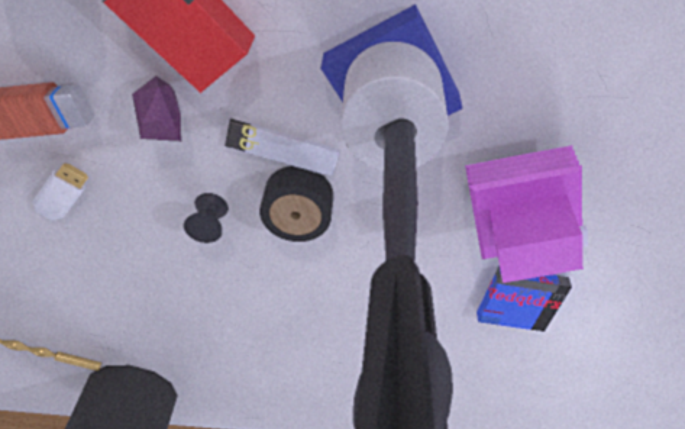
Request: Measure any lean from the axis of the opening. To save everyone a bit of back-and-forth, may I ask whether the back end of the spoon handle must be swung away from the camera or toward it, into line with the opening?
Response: Away

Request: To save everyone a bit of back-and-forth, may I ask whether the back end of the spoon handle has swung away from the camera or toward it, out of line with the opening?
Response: Toward

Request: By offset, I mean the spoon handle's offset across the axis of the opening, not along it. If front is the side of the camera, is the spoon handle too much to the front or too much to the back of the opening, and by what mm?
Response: Too much to the front, 4 mm.

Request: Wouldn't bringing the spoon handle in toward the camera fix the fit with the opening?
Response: No

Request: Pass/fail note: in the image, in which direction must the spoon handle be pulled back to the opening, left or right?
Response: Left
